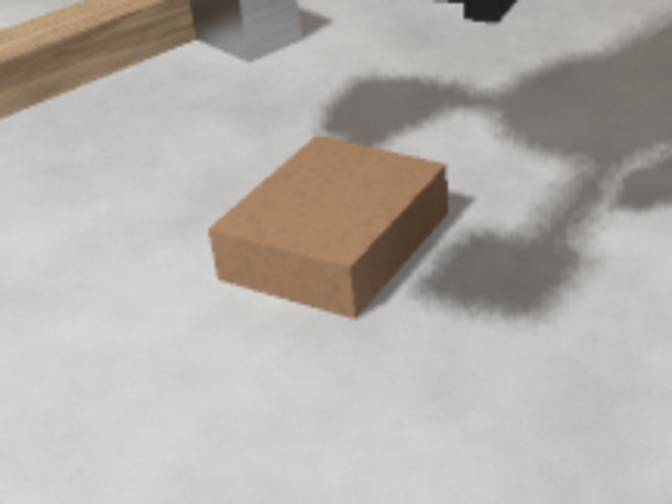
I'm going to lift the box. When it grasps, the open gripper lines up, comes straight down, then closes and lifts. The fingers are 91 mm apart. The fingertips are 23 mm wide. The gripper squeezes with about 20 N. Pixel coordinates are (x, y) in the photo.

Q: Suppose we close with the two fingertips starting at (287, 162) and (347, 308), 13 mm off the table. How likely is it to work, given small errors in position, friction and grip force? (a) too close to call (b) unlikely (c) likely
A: a
